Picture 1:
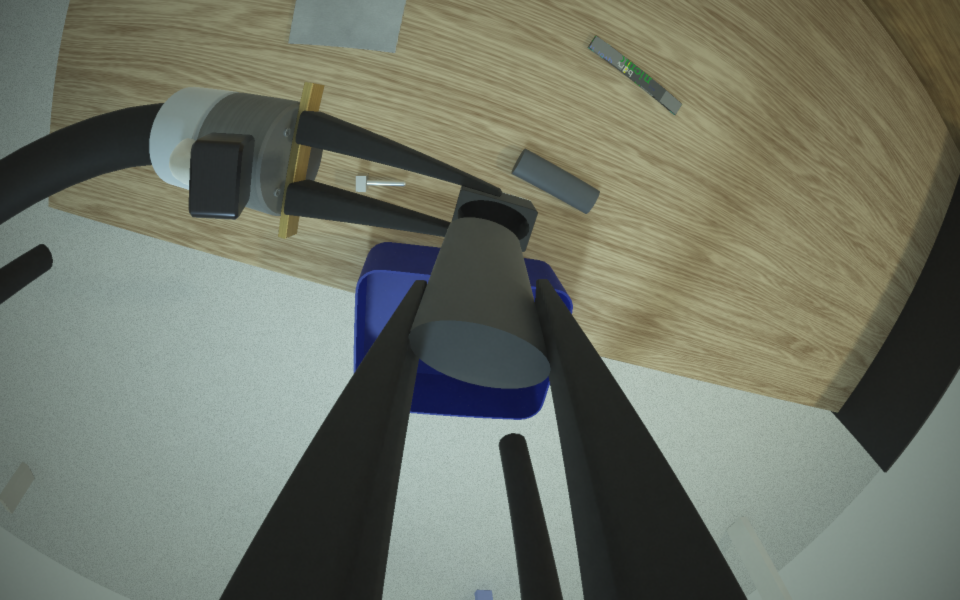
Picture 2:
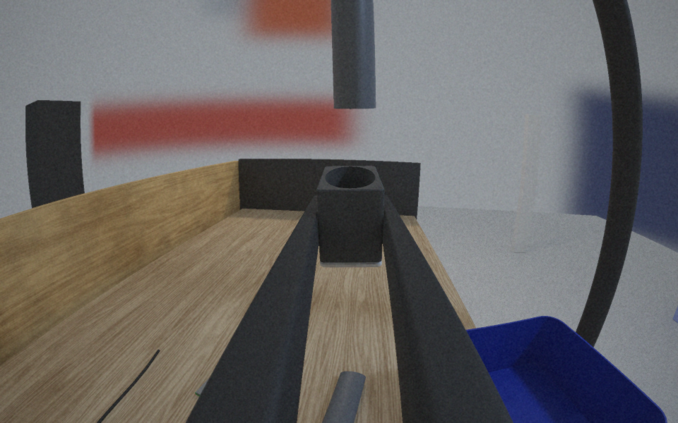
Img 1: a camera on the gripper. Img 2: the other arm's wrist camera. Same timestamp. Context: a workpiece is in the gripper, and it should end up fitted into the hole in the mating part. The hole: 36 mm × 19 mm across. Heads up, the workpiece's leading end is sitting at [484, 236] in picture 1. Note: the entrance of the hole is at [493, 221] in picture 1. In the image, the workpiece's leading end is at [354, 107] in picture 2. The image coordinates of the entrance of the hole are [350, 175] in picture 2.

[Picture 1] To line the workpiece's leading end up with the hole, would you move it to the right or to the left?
right
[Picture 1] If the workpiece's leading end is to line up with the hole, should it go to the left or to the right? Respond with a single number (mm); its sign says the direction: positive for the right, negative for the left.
4.7
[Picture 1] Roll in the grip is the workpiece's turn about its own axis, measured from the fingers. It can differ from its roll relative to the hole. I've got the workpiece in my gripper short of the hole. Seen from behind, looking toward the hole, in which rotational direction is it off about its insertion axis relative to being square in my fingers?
Clockwise
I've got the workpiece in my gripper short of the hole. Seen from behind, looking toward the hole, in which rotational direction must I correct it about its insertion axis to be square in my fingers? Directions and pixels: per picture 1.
Counter-clockwise
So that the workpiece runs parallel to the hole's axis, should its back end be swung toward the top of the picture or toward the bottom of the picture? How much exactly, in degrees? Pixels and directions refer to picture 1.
0 degrees
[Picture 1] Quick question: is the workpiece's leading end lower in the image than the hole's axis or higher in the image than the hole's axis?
lower
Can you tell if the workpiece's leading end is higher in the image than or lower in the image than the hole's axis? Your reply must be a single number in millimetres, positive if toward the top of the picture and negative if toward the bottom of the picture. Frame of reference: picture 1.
-0.7
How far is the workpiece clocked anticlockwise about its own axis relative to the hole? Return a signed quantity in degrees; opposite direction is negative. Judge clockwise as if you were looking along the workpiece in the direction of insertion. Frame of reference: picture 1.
-1
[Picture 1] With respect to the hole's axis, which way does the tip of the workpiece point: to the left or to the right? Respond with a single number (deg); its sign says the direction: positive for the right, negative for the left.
1
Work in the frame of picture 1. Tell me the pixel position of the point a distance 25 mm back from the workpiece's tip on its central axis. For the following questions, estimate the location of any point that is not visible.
[483, 253]
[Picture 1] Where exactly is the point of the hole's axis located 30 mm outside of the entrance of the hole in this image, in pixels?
[495, 237]
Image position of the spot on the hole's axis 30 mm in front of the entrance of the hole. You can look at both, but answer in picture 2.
[348, 96]
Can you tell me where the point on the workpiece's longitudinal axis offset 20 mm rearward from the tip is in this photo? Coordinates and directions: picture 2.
[353, 52]
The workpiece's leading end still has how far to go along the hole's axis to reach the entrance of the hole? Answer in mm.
25.8 mm
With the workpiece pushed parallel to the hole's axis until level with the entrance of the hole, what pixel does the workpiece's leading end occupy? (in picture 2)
[355, 178]
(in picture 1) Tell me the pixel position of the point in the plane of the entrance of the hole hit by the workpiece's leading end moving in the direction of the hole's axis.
[483, 222]
